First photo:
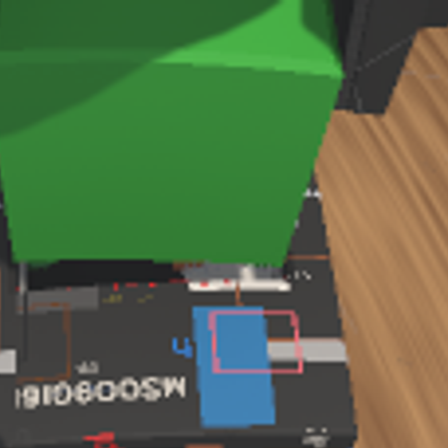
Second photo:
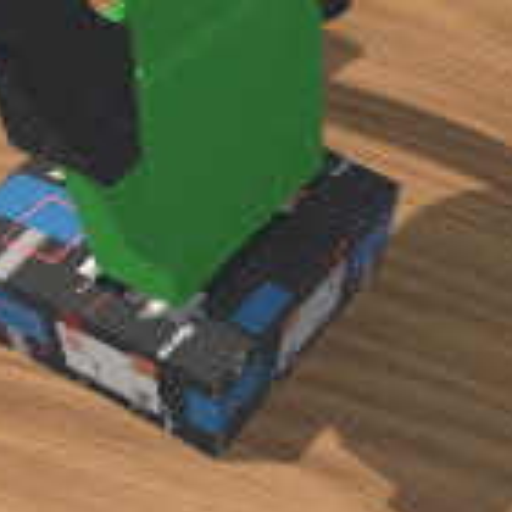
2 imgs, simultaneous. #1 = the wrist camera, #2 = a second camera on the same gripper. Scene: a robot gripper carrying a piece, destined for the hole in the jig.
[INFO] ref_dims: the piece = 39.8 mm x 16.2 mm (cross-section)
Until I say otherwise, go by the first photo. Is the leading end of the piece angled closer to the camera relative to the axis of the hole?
No
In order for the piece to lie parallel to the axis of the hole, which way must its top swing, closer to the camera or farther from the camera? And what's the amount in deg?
Farther, 5°
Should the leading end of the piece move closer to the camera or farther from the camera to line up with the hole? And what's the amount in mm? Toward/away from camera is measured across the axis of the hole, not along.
Closer, 1.3 mm
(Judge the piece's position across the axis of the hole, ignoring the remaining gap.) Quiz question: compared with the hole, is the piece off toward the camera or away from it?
Away from it
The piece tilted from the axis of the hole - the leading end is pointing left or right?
Left
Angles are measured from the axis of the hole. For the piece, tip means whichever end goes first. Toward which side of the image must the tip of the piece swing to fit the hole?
Right
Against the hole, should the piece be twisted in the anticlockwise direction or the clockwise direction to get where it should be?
anticlockwise
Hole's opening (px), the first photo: [149, 238]
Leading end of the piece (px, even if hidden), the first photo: [148, 224]
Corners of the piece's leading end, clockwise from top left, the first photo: [27, 193], [268, 198], [272, 264], [23, 259]
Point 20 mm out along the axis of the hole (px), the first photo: [146, 151]
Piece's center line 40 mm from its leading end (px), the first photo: [162, 46]
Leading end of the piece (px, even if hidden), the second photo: [215, 219]
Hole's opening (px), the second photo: [208, 223]
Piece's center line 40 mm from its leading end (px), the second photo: [181, 34]
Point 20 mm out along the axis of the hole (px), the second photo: [207, 140]
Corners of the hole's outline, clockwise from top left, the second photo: [89, 278], [232, 141], [318, 179], [180, 322]
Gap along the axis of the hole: 1.9 mm
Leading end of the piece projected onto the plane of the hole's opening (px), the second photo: [215, 226]
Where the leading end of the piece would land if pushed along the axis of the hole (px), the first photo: [148, 232]
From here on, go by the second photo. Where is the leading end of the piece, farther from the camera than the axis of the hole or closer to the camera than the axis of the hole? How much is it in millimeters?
Closer, 0.7 mm
